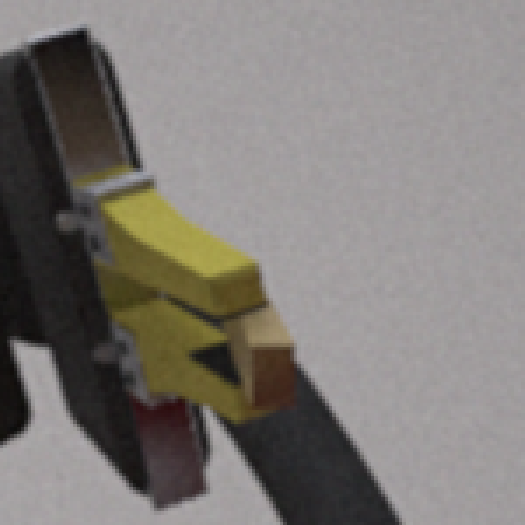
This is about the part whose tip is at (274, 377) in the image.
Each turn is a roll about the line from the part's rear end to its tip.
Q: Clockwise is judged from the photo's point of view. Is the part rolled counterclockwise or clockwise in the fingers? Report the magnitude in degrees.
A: 11° clockwise
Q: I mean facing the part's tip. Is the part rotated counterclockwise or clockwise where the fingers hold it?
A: Clockwise
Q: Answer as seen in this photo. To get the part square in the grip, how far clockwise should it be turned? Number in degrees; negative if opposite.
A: -11
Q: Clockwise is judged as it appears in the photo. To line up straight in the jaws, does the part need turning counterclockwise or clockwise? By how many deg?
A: 11° counterclockwise
